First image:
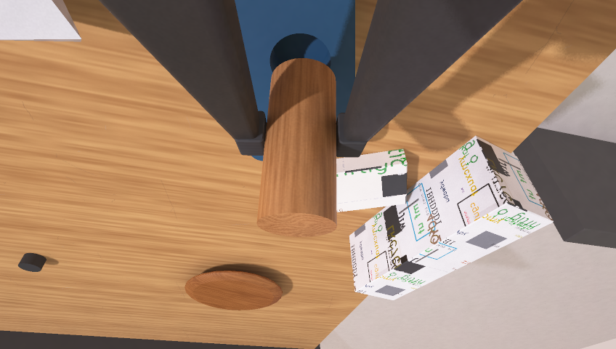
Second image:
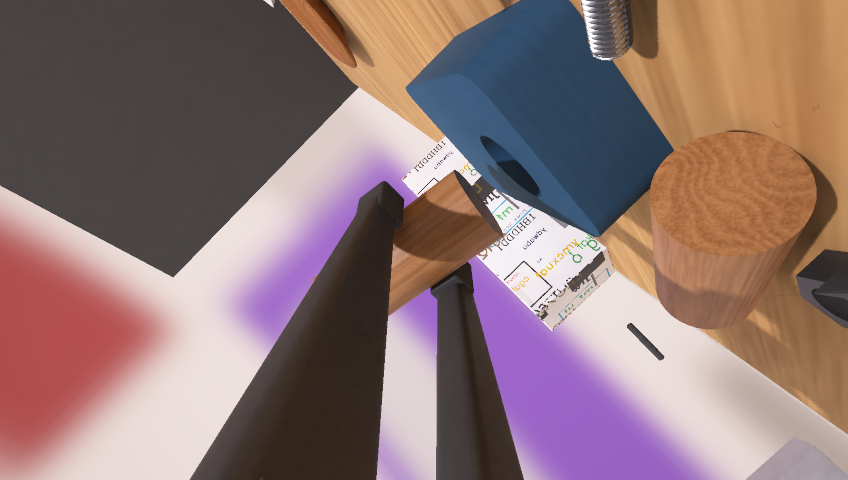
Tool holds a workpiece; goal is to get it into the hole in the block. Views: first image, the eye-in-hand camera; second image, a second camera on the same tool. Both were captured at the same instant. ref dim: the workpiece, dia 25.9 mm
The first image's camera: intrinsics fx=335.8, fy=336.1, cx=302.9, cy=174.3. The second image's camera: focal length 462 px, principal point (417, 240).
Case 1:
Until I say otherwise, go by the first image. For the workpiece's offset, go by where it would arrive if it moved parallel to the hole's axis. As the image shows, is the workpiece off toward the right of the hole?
Yes
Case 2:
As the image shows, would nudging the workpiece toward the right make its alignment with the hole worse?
Yes
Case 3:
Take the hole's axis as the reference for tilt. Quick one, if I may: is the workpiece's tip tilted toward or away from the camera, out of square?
Toward
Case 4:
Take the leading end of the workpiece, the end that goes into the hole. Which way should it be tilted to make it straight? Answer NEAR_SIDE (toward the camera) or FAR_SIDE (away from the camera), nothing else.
FAR_SIDE
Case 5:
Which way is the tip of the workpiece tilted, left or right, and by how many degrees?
Right, 2 degrees
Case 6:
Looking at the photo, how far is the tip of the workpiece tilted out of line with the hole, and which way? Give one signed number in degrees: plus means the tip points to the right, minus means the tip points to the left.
2°
